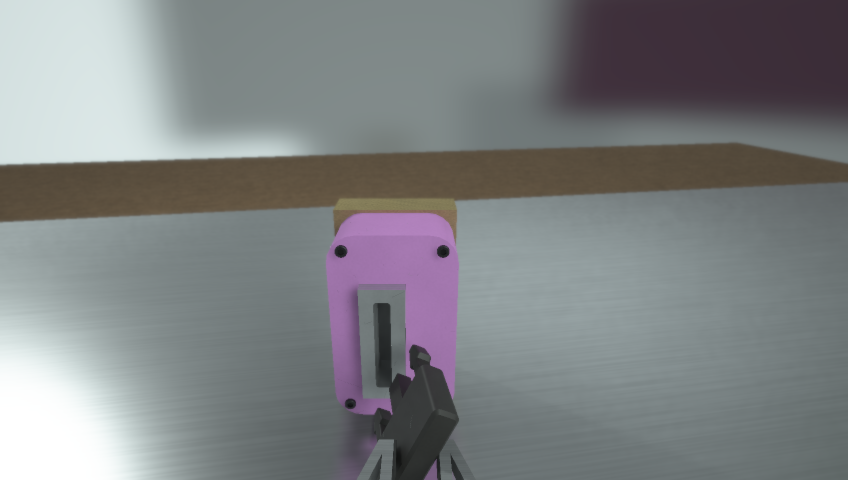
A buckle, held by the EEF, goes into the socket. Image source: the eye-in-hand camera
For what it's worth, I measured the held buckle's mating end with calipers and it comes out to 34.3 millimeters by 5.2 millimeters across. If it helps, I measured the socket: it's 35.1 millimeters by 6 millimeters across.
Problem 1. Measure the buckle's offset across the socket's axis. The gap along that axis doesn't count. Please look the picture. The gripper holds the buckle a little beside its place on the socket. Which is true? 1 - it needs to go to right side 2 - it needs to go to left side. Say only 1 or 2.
2
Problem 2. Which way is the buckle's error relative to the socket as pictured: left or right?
Right
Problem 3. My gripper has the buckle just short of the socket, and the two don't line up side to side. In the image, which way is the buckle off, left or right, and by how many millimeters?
Right, 6.9 mm
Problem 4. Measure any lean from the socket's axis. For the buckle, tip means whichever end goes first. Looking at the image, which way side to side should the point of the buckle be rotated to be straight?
Right
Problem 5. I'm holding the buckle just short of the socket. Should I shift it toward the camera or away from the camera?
I should shift it toward the camera.
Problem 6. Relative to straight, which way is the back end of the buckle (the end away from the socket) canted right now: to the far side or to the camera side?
Camera side
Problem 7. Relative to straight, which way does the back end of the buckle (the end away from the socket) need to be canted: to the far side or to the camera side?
Far side
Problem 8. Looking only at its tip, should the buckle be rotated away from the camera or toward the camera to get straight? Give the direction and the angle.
Toward the camera, 4°
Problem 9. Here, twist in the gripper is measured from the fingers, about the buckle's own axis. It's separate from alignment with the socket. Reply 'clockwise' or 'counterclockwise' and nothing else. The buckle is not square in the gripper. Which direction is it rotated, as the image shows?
clockwise
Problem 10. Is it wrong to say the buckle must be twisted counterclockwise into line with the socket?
No
